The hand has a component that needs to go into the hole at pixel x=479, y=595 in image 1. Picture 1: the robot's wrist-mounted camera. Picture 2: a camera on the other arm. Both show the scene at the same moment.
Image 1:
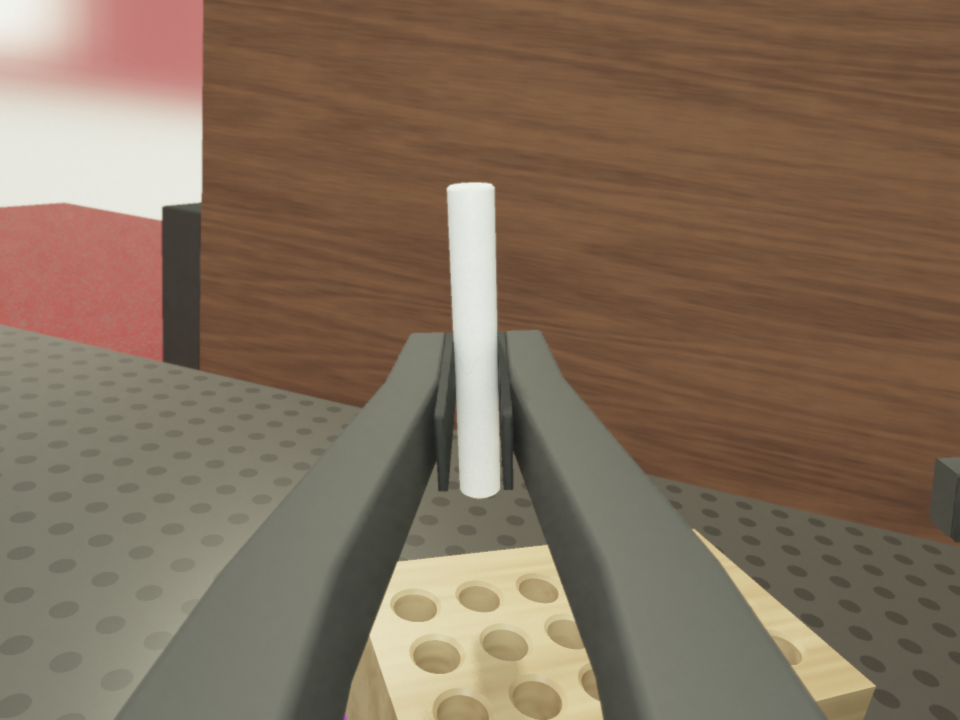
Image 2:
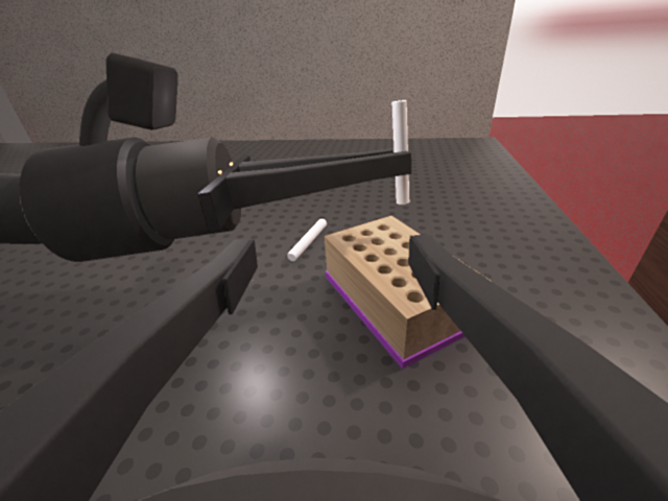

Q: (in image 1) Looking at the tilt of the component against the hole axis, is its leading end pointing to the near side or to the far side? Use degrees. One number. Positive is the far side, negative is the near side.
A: 4

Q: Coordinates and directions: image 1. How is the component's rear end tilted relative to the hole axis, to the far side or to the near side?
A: near side

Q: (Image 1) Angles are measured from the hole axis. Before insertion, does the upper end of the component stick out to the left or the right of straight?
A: left

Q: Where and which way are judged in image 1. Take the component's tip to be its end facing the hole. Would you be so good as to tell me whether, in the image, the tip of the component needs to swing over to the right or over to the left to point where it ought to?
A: It needs to swing 9° over to the left.

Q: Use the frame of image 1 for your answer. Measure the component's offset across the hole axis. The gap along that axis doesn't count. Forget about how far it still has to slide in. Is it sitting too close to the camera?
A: No

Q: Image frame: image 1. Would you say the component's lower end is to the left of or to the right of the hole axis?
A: left

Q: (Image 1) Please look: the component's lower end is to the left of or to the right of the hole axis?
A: left
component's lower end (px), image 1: [480, 488]
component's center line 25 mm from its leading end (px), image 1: [477, 387]
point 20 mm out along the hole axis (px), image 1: [491, 520]
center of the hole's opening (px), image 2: [395, 235]
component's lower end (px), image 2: [402, 202]
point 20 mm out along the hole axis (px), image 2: [396, 211]
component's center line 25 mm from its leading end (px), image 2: [401, 167]
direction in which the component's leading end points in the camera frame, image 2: [0.12, 0.91, 0.41]
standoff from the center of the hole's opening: 24.6 mm
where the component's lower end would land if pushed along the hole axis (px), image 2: [401, 232]
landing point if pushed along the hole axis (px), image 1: [466, 580]

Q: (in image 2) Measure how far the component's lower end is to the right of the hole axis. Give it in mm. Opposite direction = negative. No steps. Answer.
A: 4.1

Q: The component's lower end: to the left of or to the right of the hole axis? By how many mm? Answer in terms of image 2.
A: 4.1 mm right
